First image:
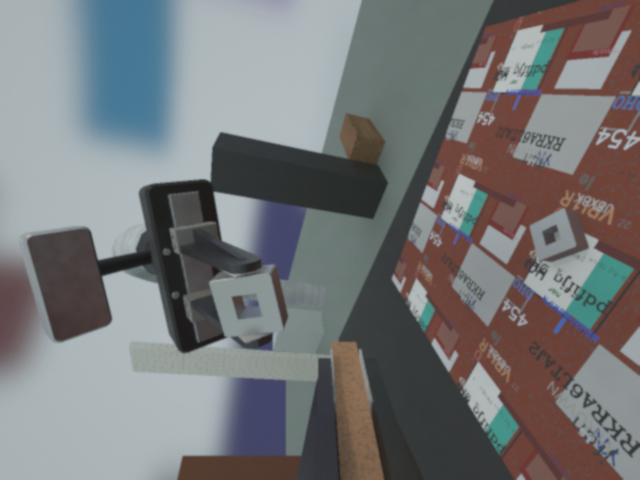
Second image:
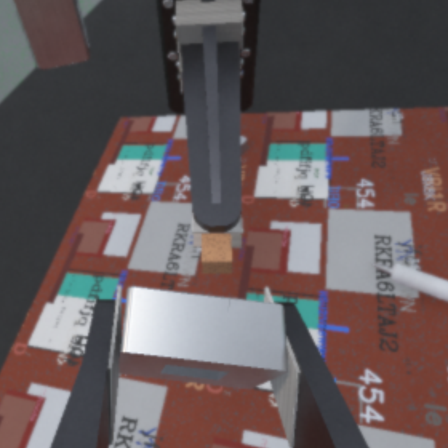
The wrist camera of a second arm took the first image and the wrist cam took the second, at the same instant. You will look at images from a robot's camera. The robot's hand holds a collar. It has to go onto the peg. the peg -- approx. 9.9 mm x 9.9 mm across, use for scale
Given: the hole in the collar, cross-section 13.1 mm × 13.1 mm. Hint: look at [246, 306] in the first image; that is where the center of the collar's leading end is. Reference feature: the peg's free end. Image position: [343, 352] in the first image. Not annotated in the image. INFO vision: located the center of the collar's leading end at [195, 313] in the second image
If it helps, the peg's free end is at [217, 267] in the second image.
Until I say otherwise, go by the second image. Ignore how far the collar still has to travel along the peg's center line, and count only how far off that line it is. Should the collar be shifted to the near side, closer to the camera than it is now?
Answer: No
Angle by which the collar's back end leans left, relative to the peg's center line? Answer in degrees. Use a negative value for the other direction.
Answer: 3
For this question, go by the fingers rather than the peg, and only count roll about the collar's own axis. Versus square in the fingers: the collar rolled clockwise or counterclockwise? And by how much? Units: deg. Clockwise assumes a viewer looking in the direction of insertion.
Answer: 4° clockwise
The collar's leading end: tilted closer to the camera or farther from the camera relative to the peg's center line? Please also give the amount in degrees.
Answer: 5° closer
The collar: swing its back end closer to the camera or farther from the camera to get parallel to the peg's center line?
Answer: closer
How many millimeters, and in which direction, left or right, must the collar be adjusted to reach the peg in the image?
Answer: 6.1 mm, right
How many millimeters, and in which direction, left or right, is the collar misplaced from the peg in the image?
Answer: 6.1 mm, left
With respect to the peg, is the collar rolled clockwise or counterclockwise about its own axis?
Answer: clockwise
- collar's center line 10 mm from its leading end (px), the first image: [252, 297]
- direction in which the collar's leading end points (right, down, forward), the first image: [-0.09, 0.28, -0.95]
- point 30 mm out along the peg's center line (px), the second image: [221, 364]
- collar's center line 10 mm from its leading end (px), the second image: [193, 361]
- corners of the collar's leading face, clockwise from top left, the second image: [127, 285], [286, 304], [249, 335], [124, 320]
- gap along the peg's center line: 30.8 mm
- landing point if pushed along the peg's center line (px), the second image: [194, 195]
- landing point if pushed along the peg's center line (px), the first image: [229, 339]
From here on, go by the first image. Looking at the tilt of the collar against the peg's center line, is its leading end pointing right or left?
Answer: left
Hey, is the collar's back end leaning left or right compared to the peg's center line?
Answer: right
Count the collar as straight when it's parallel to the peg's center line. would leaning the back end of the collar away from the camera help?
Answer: yes
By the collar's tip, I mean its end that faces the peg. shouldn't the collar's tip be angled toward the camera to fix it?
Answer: yes
